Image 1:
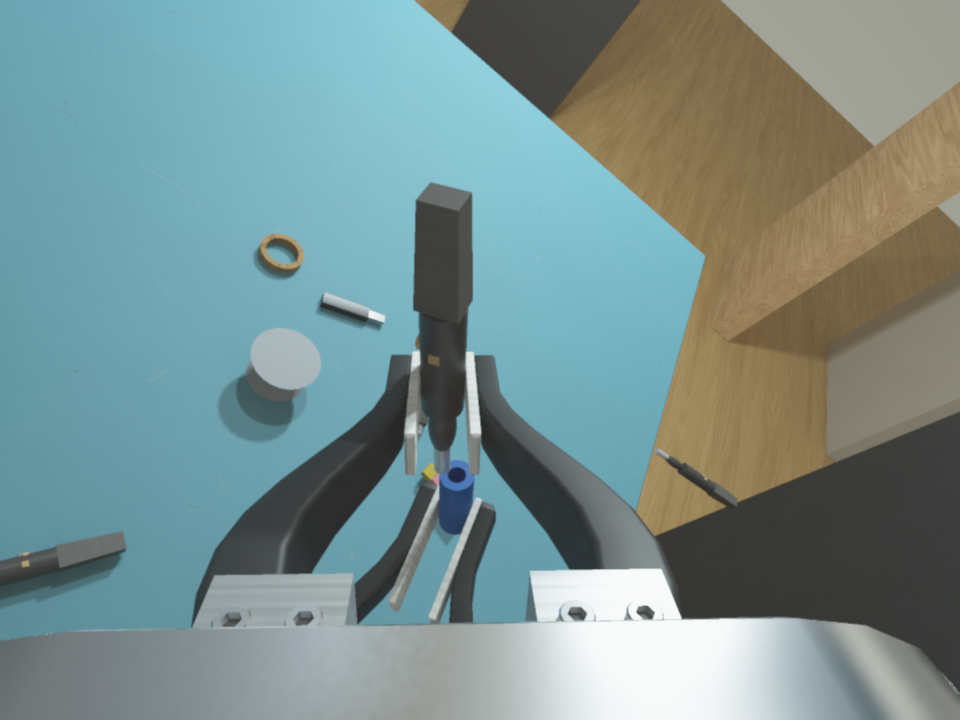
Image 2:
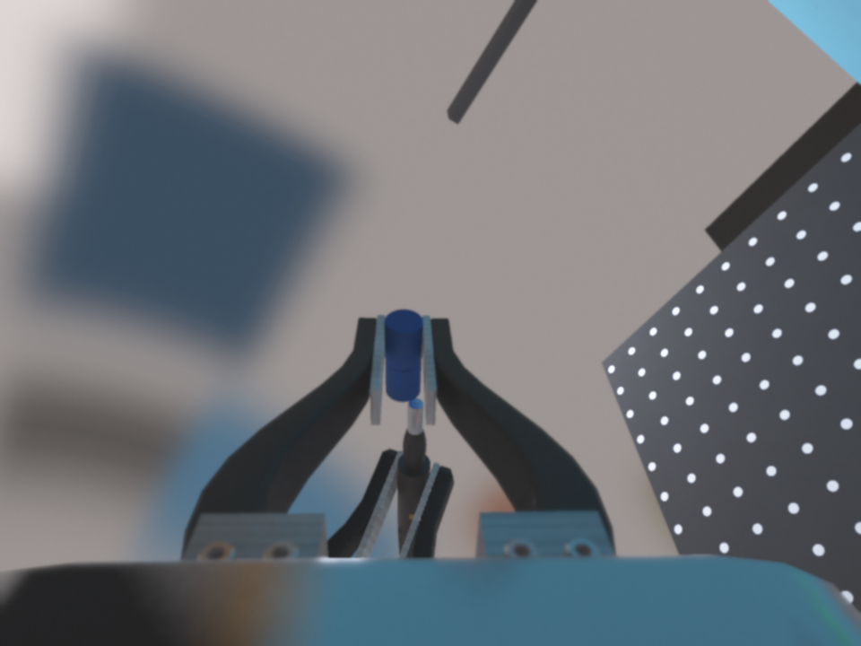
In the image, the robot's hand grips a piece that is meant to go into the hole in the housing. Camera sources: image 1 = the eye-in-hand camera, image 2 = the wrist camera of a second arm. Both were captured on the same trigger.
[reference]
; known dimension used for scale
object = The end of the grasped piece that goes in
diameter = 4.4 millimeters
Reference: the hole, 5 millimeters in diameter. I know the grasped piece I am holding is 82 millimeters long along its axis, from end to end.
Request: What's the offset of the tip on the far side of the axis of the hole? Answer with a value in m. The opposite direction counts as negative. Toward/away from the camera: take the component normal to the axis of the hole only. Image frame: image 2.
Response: -0.0017
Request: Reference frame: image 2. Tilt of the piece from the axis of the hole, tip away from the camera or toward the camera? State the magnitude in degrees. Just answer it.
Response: 0°
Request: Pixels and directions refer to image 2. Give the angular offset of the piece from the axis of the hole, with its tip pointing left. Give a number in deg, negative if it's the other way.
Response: 0
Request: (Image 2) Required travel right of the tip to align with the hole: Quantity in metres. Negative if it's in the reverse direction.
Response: -0.0036
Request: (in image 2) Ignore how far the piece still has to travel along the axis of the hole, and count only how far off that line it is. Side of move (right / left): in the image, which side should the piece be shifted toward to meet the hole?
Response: Left
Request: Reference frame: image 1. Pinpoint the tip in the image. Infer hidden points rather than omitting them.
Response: x=442, y=467
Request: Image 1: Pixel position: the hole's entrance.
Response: x=456, y=474
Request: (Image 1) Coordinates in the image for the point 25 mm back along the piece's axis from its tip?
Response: x=442, y=407
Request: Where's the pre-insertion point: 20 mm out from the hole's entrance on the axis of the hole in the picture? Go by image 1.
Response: x=458, y=429
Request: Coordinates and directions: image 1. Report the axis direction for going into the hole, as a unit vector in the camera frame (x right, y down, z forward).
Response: [-0.05, 0.69, 0.72]
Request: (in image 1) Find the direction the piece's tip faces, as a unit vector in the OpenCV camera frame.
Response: [-0.05, 0.69, 0.72]
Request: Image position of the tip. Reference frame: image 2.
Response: x=415, y=403
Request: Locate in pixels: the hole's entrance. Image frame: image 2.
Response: x=403, y=389
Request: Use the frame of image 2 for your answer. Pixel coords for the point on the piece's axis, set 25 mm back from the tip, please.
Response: x=414, y=461
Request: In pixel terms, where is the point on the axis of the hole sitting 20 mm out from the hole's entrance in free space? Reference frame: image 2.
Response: x=402, y=437
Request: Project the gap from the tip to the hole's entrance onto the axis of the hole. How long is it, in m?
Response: 0.0037 m
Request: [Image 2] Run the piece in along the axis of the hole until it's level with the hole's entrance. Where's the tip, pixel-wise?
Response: x=416, y=394
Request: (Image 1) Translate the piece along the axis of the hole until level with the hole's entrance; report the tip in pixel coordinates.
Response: x=442, y=475
